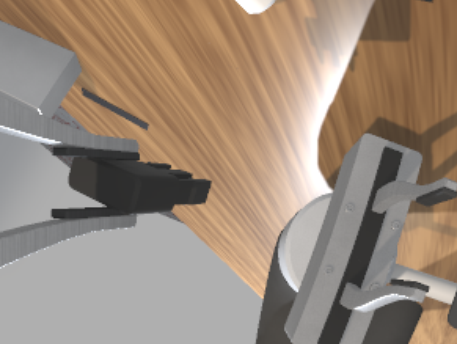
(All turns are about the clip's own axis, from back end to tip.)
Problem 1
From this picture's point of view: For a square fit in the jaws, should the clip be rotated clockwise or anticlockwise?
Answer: anticlockwise
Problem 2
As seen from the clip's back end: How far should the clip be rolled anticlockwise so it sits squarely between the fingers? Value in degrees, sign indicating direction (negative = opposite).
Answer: +17.7
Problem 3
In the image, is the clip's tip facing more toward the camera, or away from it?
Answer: away
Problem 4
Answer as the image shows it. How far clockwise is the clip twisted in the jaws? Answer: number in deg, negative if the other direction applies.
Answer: +17.7
